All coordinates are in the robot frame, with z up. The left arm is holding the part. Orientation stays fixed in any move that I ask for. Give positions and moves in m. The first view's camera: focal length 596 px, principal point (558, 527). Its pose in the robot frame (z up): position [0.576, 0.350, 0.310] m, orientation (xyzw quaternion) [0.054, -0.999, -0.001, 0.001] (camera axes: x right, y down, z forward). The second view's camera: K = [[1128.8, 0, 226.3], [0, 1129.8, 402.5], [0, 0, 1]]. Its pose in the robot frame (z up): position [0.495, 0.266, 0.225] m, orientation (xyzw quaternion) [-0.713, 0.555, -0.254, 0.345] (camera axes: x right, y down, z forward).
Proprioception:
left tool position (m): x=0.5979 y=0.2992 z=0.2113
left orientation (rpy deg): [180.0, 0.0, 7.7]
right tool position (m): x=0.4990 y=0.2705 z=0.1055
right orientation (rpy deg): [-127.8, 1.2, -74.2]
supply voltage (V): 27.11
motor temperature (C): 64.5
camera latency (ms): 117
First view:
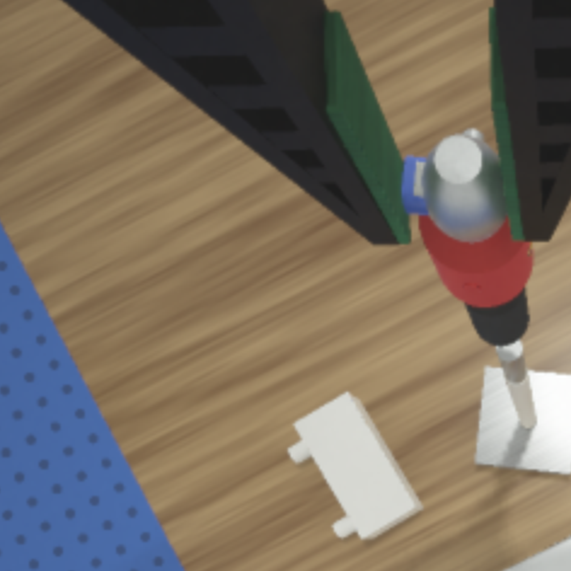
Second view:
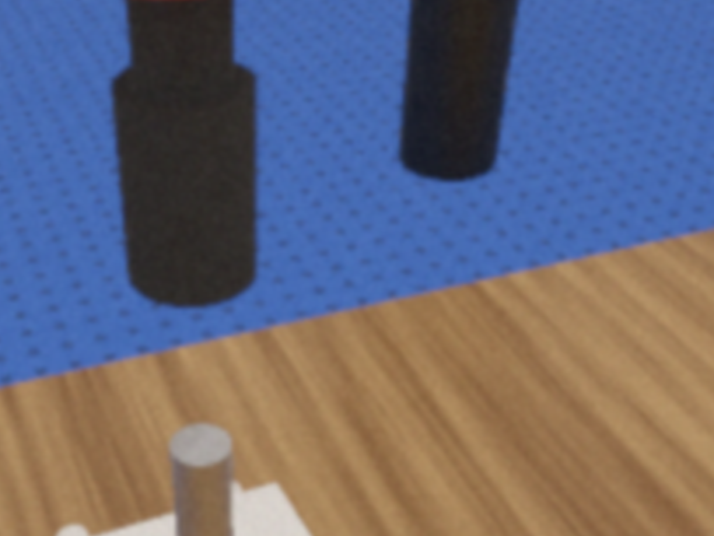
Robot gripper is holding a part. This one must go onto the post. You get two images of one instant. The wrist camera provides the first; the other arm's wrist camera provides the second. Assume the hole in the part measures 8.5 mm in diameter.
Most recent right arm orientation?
[-127.8, 1.2, -74.2]

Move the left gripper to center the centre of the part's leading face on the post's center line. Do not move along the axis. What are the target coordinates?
x=0.5979 y=0.2992 z=0.2113
